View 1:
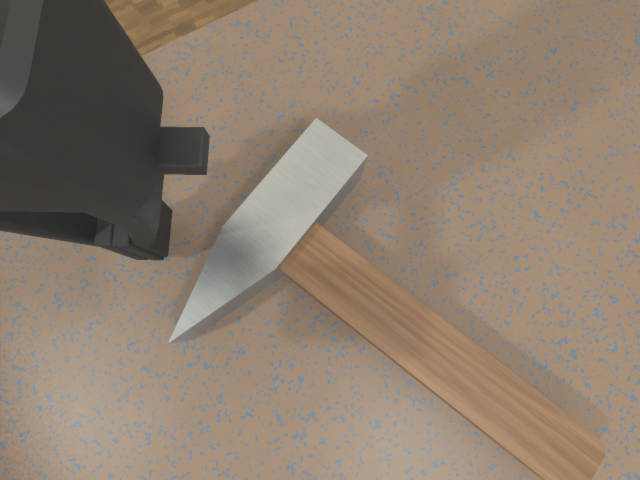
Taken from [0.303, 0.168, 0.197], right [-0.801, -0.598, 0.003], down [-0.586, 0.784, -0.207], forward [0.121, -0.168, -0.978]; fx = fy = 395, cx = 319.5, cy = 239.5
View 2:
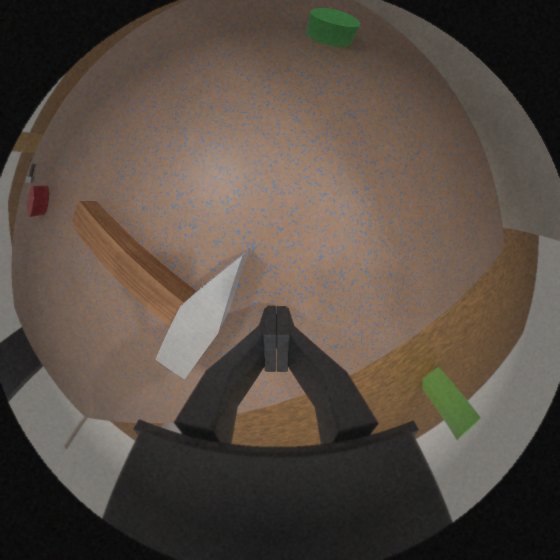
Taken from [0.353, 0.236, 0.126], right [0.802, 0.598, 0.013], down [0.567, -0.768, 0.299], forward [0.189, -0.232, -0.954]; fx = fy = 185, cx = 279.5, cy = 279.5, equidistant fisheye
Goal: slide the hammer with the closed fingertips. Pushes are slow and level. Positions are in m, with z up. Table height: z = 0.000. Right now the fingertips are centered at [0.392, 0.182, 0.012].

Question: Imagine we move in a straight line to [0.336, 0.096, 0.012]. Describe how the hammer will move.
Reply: It slides, and turns clockwise by about 20° (seen from above).

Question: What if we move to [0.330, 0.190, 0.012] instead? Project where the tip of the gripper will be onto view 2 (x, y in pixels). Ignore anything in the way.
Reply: [208, 262]

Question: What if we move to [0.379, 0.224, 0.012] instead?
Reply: [300, 264]
